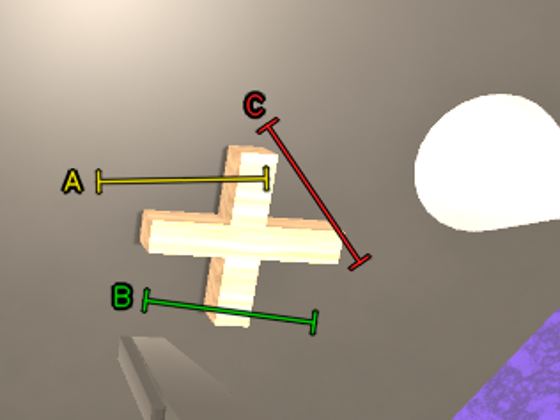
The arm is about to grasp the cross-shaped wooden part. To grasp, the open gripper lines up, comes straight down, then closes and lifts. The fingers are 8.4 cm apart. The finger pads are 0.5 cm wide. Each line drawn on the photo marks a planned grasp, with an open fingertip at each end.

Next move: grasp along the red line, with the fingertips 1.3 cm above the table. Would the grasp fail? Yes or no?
Yes
